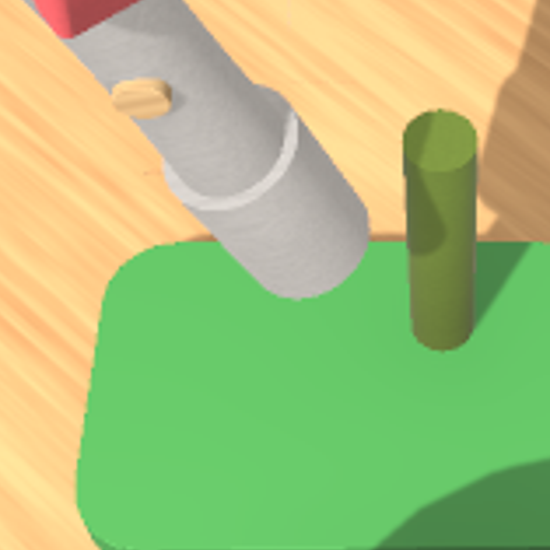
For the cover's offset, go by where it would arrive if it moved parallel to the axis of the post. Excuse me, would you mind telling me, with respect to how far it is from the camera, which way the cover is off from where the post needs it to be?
Too near the camera
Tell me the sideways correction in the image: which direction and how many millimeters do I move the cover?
Right, 17 mm
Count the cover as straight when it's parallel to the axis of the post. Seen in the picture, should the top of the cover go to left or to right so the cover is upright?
right
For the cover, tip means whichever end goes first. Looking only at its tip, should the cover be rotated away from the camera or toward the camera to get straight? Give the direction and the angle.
Toward the camera, 3°
